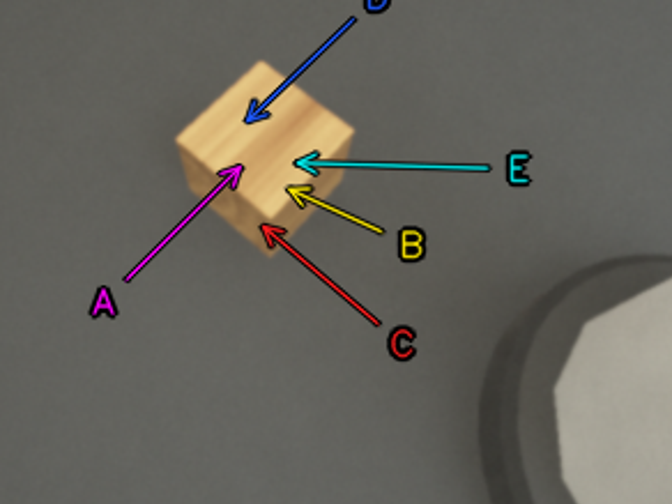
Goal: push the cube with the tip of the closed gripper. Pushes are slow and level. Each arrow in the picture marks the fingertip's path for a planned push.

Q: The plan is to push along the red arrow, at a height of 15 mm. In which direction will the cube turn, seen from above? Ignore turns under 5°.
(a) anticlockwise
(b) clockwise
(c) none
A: b
